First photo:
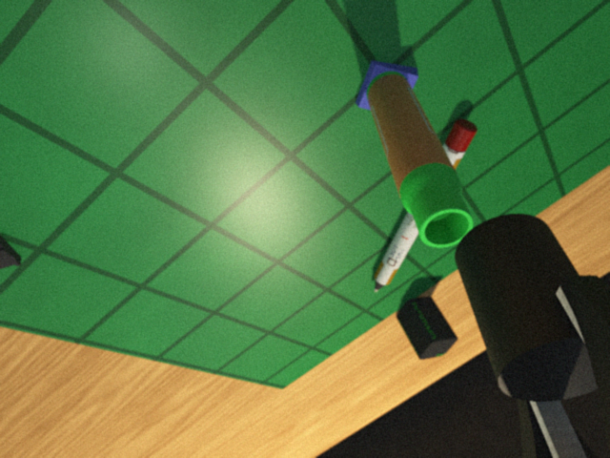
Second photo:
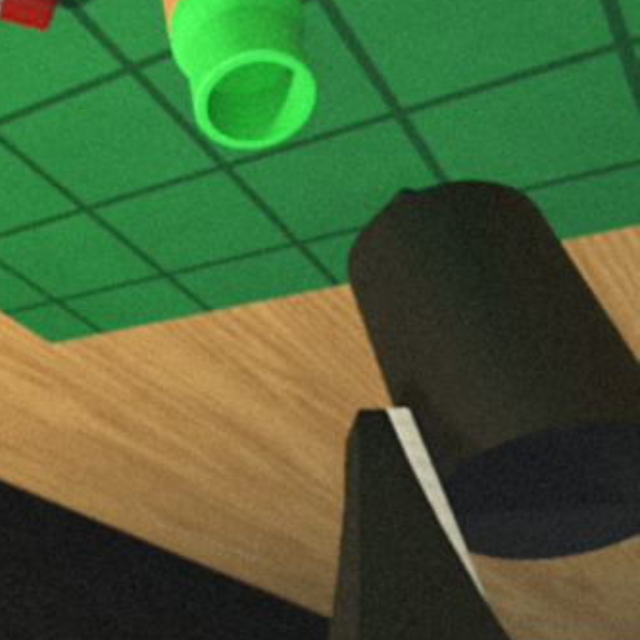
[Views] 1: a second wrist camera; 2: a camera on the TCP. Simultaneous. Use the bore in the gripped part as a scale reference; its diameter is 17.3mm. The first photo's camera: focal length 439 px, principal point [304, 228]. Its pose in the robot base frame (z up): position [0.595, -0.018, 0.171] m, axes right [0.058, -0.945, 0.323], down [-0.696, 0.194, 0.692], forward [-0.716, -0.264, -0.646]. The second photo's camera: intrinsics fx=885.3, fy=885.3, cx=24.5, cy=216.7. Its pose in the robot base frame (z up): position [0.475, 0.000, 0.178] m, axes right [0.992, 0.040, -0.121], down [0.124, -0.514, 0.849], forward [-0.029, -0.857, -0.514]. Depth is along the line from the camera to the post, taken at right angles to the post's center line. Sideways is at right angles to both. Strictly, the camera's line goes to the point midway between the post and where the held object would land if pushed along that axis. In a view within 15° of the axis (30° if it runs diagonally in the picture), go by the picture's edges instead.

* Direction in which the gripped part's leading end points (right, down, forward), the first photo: [0.00, -0.67, 0.75]
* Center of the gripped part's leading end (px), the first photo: [502, 248]
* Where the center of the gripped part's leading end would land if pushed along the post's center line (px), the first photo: [465, 181]

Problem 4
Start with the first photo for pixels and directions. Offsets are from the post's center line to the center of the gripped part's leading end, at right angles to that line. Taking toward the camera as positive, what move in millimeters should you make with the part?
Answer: -14 mm
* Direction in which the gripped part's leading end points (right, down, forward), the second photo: [0.03, -0.64, 0.77]
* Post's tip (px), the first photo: [446, 229]
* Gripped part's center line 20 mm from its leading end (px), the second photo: [510, 390]

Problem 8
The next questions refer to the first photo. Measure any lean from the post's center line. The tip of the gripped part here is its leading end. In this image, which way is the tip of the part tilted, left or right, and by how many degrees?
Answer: Right, 2 degrees

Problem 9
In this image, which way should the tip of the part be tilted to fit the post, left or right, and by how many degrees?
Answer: Left, 2 degrees
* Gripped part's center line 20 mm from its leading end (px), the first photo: [535, 318]
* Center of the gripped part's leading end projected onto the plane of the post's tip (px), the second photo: [383, 116]
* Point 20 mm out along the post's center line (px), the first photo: [467, 278]
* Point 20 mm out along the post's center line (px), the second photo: [281, 199]
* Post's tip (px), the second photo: [255, 102]

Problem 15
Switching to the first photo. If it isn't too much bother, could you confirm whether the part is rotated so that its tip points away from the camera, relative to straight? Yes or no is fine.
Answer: Yes
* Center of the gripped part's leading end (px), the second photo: [443, 252]
